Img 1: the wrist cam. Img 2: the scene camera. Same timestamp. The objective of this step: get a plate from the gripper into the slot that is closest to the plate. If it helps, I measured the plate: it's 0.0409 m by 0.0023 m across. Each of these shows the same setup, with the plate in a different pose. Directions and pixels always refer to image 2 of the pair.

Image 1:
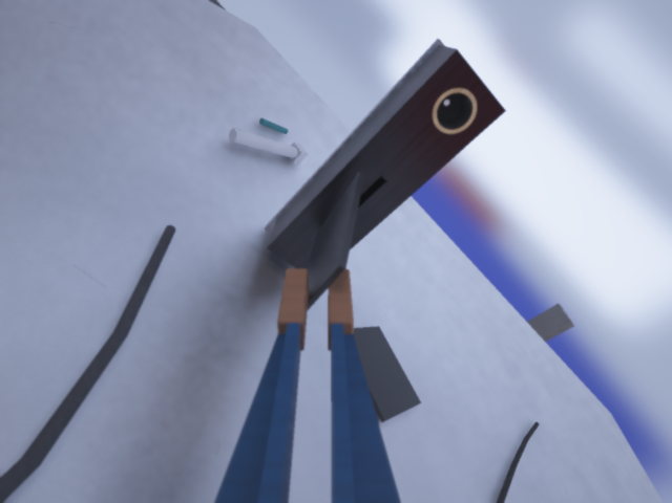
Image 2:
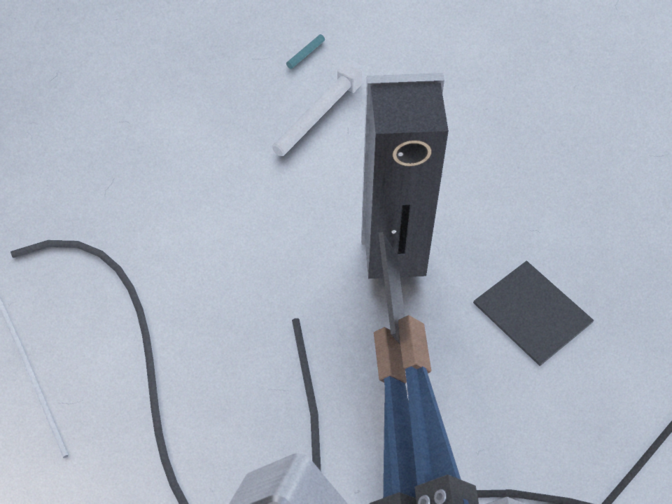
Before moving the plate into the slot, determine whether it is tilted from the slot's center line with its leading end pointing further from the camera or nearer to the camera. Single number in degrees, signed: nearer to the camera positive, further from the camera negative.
16
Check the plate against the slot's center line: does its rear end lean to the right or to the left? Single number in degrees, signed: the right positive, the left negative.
1
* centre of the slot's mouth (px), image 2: (403, 231)
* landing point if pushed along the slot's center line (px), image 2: (386, 230)

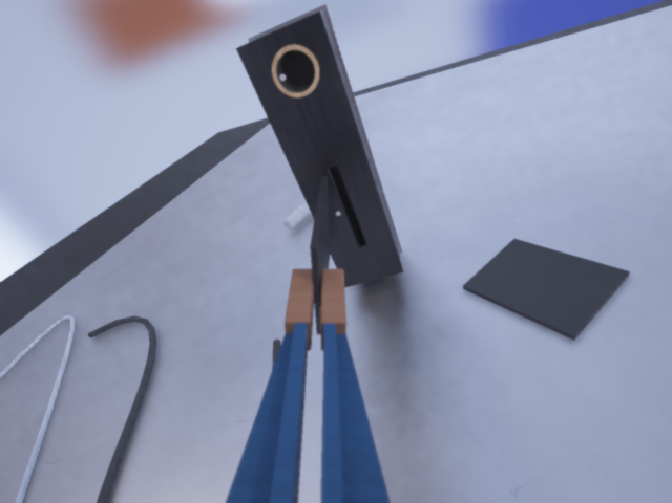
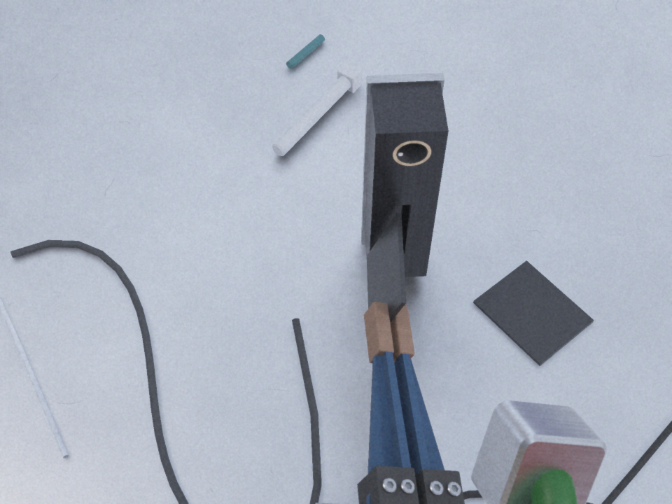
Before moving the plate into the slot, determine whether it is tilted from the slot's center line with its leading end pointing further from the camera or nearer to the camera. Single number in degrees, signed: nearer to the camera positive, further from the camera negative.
1
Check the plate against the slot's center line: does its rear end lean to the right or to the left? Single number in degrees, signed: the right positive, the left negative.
-3
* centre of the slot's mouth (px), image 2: (403, 231)
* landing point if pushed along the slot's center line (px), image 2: (382, 231)

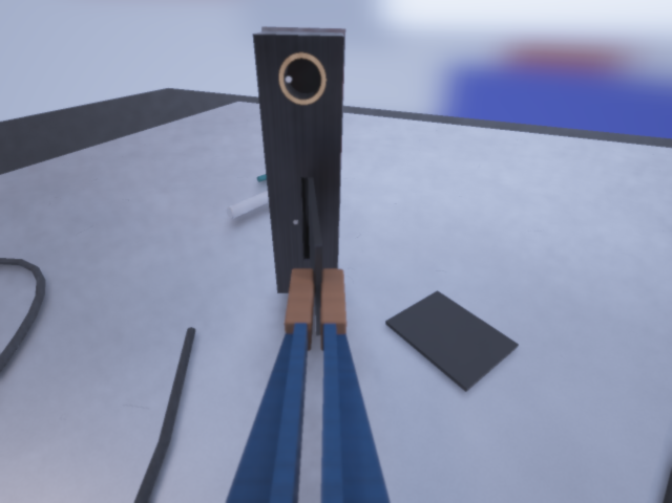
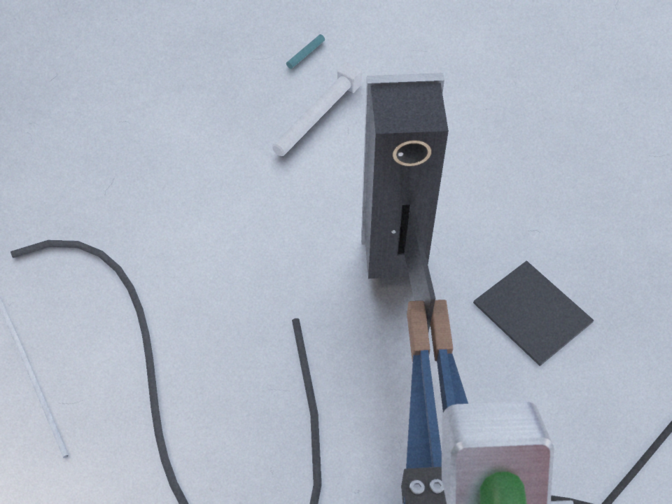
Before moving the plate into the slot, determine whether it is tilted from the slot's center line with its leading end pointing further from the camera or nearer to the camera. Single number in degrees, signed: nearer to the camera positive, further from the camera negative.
3
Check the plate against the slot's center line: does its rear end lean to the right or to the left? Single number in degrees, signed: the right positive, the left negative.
5
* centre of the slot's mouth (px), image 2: (403, 231)
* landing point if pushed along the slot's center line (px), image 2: (408, 228)

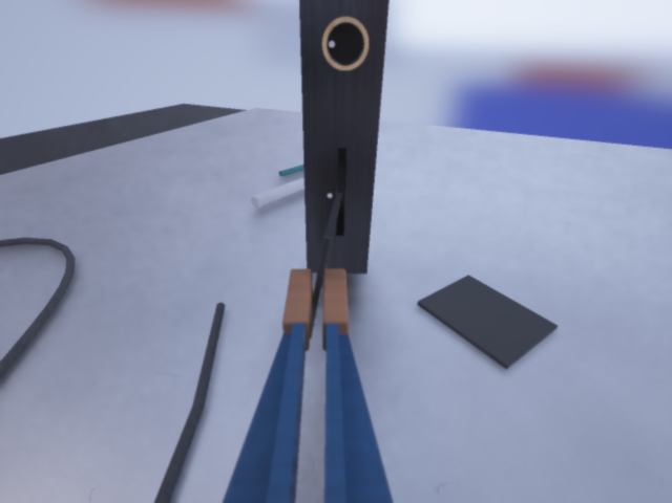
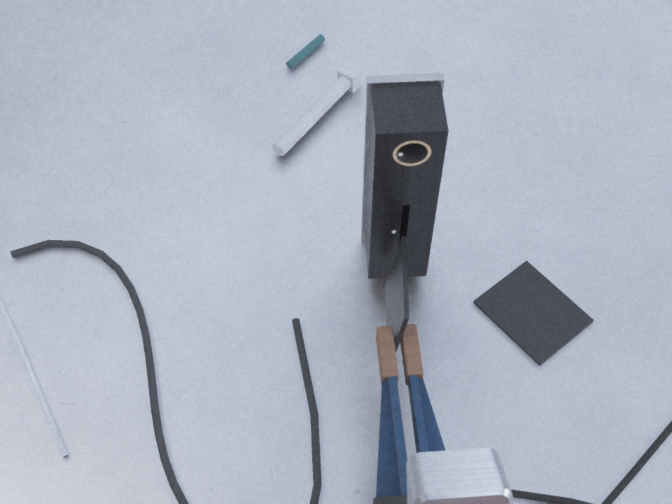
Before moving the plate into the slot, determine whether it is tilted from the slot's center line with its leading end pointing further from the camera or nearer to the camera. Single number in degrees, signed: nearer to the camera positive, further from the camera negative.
-6
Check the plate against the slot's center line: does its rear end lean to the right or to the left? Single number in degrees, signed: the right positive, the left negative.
-4
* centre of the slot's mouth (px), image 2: (403, 231)
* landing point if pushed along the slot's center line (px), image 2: (394, 249)

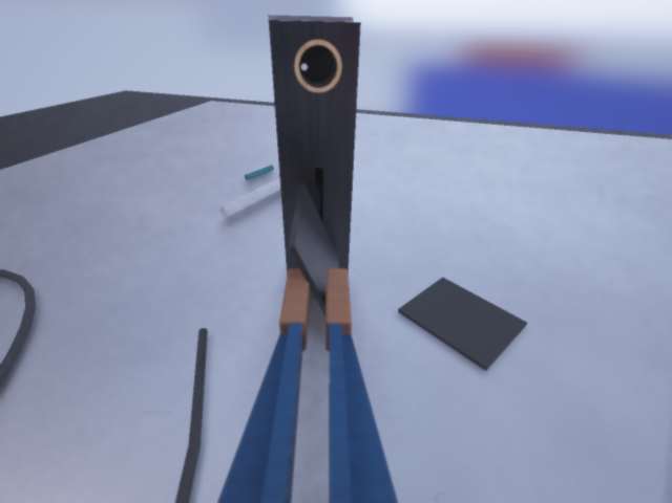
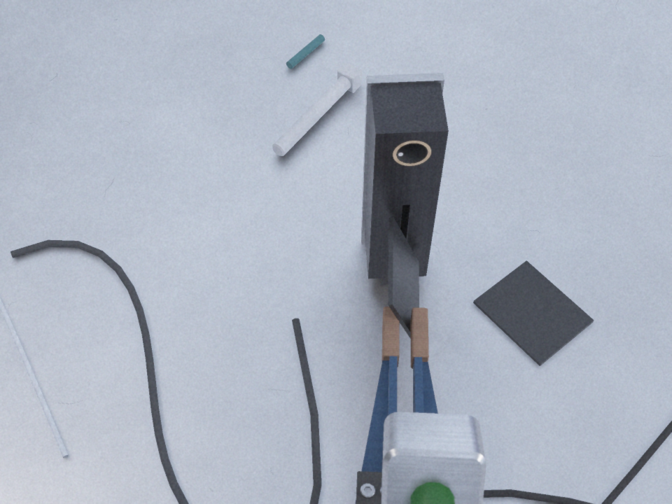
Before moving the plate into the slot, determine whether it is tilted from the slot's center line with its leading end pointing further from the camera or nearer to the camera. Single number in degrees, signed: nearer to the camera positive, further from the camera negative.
-1
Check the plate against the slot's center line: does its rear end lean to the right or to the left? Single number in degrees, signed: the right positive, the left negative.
-5
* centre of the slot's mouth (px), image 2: (403, 231)
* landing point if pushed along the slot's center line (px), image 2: (403, 235)

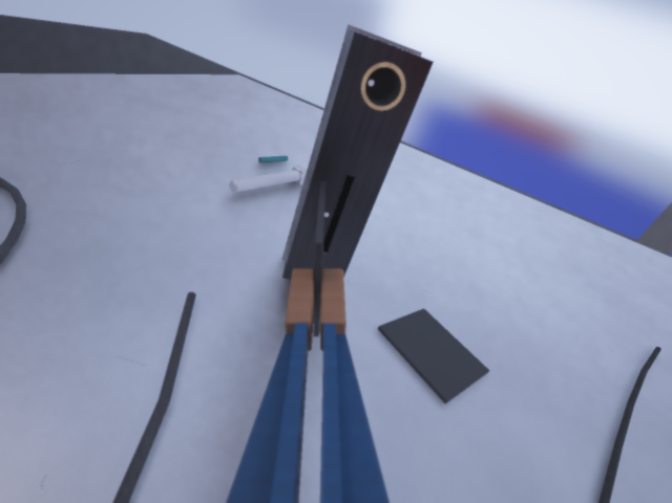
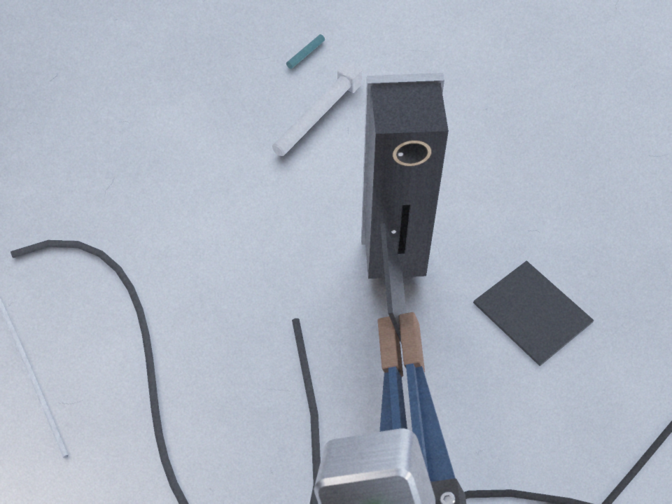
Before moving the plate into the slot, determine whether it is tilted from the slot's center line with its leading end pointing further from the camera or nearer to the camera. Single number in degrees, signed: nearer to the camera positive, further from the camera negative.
0
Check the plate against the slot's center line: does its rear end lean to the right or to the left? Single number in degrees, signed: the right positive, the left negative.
-1
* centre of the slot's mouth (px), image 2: (403, 231)
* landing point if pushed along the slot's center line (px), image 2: (390, 233)
